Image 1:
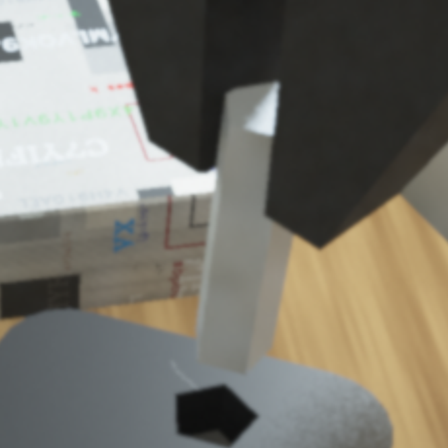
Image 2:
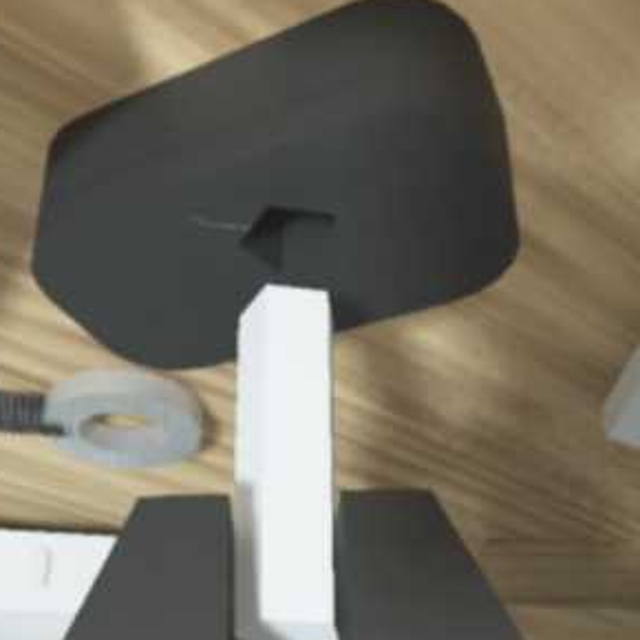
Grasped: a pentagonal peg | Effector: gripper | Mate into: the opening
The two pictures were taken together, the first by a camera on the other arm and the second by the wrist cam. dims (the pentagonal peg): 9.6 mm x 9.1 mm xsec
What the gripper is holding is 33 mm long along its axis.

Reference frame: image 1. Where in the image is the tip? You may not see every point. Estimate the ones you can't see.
x=230, y=346
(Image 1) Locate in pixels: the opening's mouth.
x=213, y=414
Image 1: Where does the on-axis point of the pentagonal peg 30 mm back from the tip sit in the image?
x=263, y=136
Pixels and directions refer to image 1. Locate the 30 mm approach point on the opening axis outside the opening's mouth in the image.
x=240, y=228
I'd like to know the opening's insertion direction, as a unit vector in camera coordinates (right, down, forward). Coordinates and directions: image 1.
[-0.01, 0.64, 0.77]
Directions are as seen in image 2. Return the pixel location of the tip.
x=289, y=313
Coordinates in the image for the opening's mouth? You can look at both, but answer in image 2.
x=291, y=240
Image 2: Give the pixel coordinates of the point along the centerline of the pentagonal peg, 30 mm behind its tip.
x=288, y=597
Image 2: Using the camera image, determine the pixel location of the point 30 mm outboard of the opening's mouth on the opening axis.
x=290, y=493
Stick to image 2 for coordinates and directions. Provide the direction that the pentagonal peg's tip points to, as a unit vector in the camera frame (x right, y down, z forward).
[0.01, -0.90, 0.43]
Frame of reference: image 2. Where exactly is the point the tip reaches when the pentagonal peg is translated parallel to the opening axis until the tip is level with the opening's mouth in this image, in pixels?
x=290, y=229
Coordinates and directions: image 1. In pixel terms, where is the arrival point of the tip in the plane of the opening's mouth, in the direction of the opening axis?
x=221, y=406
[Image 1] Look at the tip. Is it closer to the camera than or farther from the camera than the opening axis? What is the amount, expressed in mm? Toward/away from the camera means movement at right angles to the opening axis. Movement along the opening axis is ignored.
farther, 1.6 mm
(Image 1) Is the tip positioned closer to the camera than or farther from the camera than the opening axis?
farther
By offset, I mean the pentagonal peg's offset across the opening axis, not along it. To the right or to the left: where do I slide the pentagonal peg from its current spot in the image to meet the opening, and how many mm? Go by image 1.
To the left, 0.8 mm
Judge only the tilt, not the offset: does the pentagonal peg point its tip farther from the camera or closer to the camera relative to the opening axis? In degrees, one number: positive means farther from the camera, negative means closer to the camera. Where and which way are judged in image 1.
0
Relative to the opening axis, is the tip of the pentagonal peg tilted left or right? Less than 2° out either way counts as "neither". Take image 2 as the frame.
neither
